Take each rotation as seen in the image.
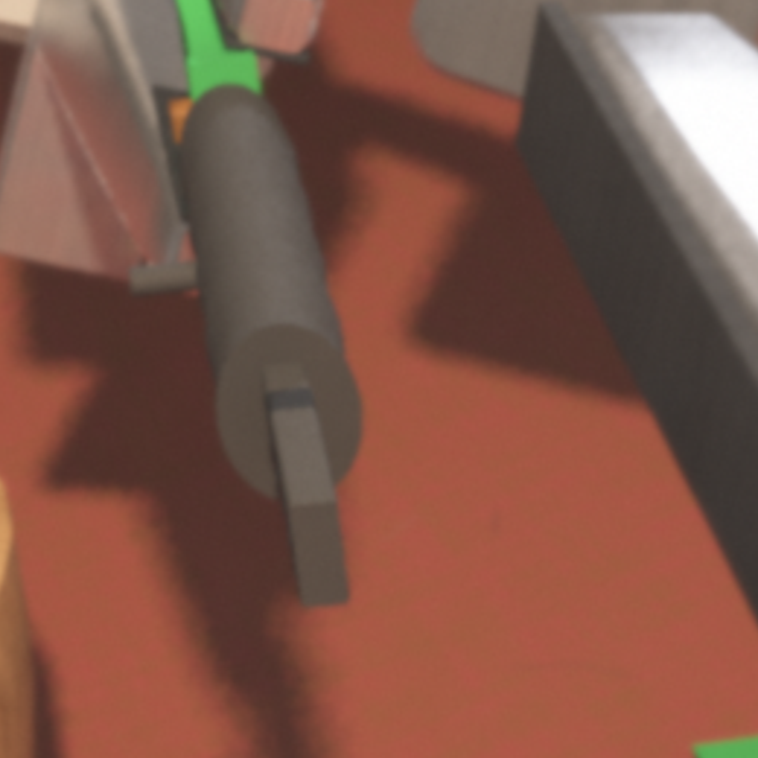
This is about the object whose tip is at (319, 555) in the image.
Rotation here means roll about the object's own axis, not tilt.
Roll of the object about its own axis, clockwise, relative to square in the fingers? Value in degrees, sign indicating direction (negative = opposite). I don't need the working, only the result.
-21

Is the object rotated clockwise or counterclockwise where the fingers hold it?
Counterclockwise

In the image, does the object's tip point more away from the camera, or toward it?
Toward
